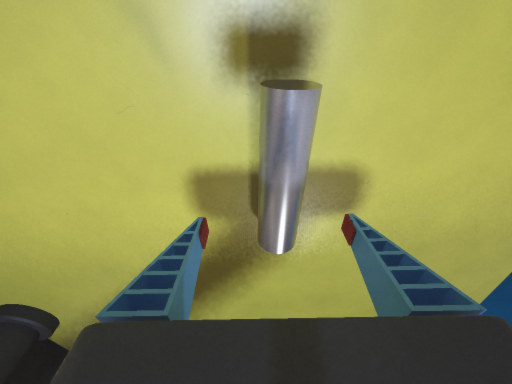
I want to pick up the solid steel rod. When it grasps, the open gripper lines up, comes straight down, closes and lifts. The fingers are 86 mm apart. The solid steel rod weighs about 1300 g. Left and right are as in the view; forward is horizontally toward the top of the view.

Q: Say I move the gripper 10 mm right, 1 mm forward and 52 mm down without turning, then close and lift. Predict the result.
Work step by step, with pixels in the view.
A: Open fingertips: (230, 178) and (334, 176)
Their height above the table: 16 mm
Way in: clear.
The fingers overlap it by 22 mm from their tips.
Width at the pads: 38 mm
Once gripped, the pads press on it head-on.
Weight: about 1300 g
Center of mass: (281, 179), 0 mm horizontally from the middle of where it's gripped
The pads can hold that.
Answer: It's held firmly, and lifts cleanly.

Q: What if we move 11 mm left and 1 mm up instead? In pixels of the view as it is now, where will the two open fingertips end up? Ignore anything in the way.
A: (190, 224) and (325, 221)

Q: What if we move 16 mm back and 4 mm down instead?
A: (211, 236) and (335, 234)

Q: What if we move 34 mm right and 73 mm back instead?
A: (260, 286) and (362, 284)

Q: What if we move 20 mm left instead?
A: (177, 224) and (311, 221)
